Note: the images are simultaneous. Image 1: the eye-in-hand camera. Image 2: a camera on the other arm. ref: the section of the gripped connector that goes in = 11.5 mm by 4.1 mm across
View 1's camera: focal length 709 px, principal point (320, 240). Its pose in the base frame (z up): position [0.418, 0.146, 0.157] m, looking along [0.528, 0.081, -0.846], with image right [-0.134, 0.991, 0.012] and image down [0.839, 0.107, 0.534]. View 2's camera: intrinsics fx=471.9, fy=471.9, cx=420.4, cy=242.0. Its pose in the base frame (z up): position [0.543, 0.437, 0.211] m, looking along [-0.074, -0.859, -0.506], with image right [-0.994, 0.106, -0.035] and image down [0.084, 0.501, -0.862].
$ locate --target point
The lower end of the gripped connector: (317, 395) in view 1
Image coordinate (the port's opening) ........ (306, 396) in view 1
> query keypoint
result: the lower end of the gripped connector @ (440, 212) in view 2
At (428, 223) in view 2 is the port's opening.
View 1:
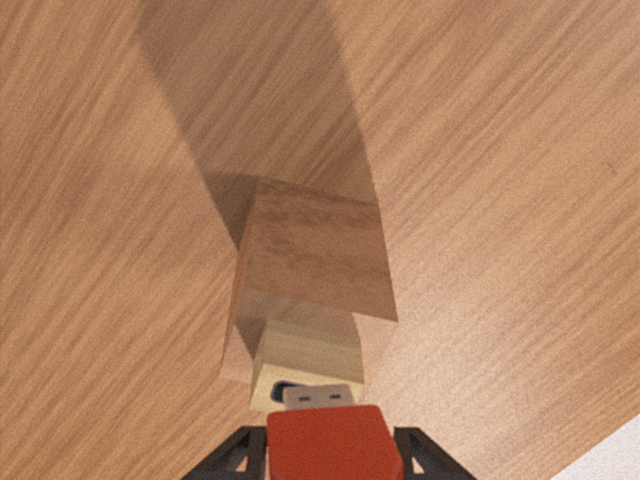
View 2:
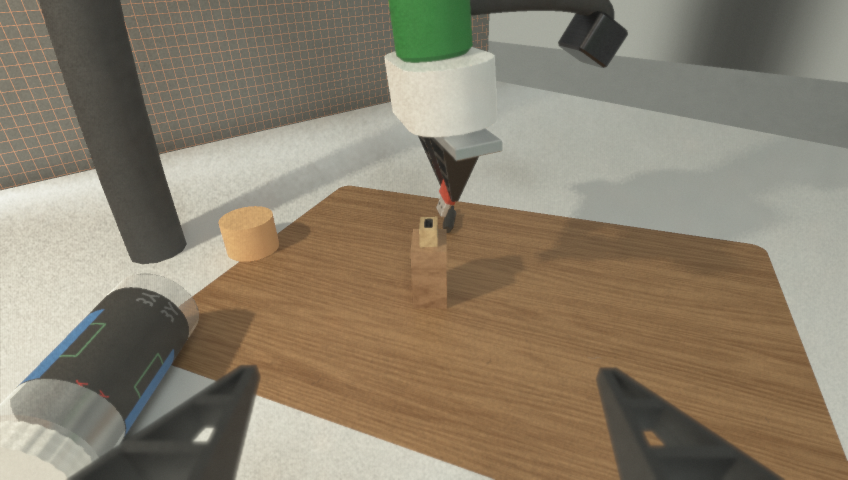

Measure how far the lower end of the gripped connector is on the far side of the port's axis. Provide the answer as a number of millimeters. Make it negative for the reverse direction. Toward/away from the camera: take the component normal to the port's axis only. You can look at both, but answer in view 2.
0
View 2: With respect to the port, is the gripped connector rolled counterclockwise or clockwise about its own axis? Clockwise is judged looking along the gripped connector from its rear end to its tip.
Counterclockwise
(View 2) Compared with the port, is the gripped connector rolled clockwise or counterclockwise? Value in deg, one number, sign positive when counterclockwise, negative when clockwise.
+17
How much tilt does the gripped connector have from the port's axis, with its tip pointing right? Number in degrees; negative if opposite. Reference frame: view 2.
-20
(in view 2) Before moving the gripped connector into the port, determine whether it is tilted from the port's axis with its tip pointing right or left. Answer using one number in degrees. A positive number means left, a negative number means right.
+20
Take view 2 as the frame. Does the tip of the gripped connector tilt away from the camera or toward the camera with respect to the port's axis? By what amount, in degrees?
0°
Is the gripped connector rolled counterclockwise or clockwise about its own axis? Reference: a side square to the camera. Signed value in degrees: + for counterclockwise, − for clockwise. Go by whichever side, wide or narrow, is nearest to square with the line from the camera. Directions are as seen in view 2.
+26
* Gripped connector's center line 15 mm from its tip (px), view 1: (326, 438)
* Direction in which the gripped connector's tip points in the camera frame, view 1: [-0.10, -0.22, 0.97]
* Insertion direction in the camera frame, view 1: [-0.01, -0.53, 0.85]
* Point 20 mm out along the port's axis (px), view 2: (427, 196)
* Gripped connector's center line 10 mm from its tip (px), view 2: (445, 199)
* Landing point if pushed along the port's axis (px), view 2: (441, 222)
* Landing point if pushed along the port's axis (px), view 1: (316, 363)
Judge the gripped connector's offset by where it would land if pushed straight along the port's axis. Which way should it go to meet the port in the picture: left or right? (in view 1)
Left
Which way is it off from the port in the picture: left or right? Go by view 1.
Right
